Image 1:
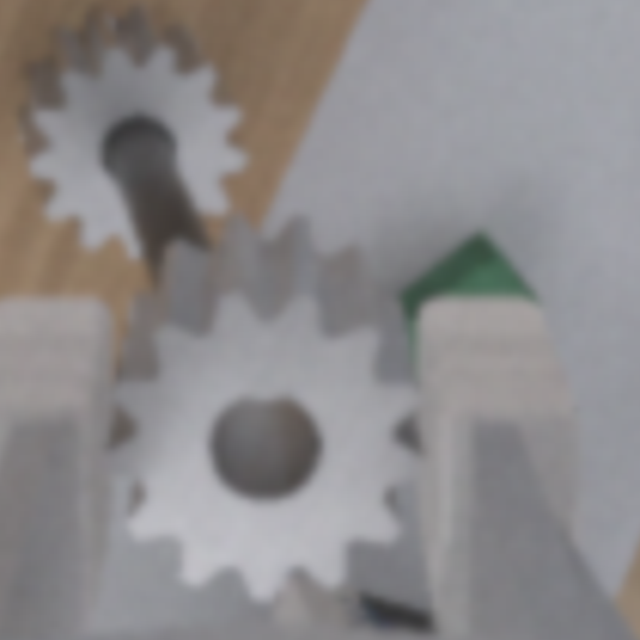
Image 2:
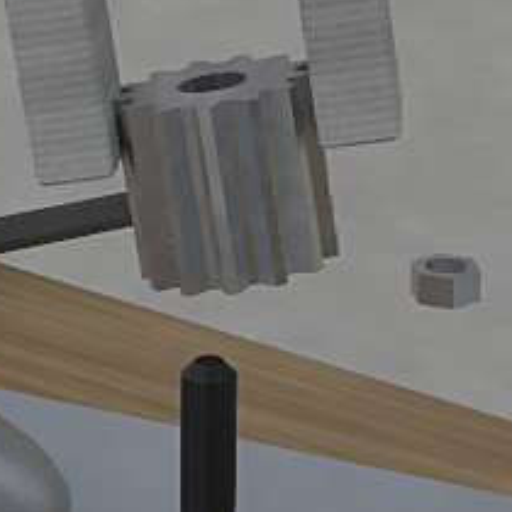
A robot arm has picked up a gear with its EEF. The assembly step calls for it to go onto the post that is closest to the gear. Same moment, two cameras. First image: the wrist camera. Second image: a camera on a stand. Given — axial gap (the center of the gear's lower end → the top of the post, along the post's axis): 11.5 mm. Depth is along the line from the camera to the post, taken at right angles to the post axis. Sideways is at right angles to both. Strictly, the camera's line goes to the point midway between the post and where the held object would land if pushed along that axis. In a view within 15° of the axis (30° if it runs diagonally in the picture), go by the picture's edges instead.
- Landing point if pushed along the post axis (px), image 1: x=242, y=299
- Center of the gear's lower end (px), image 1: x=265, y=350
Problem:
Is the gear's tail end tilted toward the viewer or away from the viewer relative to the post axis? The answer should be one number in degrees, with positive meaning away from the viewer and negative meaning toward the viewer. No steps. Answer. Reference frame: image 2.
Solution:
+3
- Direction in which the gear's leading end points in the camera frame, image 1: [0.00, -0.15, 0.99]
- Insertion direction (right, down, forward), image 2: [0.00, 0.93, 0.36]
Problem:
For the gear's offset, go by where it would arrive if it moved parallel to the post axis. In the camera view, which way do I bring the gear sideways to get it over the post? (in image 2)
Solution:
To the left
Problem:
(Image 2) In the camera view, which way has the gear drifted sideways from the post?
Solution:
To the right
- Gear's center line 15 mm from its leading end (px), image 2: x=220, y=131
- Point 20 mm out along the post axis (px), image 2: x=210, y=190
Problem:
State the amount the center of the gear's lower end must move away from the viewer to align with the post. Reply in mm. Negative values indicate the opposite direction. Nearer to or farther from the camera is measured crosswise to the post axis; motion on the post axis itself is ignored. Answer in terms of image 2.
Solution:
-1
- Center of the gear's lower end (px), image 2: x=241, y=262
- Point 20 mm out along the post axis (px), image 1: x=239, y=405
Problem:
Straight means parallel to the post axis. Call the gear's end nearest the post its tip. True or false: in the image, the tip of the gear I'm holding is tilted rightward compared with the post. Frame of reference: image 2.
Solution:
True
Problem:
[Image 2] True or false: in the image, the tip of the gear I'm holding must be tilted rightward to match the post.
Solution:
False
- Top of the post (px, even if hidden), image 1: x=201, y=310
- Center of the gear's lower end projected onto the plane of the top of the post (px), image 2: x=240, y=359
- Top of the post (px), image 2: x=209, y=360
